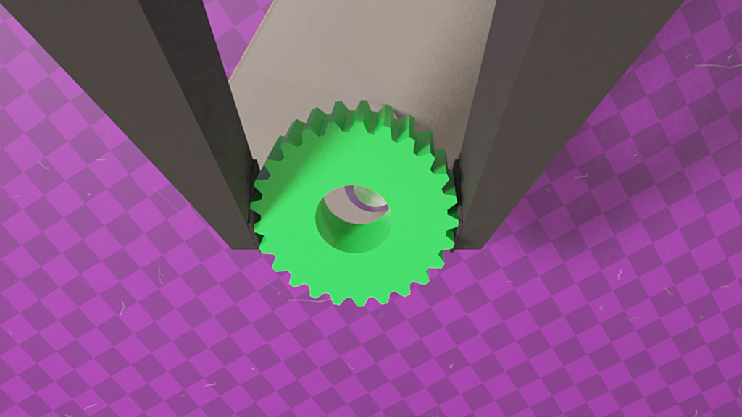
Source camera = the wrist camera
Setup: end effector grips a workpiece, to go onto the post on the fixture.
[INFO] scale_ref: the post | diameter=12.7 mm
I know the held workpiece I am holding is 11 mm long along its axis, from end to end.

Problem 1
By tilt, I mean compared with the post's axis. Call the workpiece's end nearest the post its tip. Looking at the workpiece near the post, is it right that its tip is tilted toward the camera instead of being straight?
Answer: Yes
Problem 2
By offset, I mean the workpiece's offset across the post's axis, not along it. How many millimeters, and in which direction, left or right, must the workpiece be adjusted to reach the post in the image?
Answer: 3.3 mm, right
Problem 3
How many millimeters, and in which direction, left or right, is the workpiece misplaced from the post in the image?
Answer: 3.3 mm, left
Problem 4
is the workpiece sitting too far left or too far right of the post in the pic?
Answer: too far left
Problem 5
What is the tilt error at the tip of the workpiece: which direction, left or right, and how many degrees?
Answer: Right, 3°
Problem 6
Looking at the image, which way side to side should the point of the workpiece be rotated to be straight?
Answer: Left
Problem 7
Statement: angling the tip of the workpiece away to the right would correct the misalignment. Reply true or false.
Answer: false
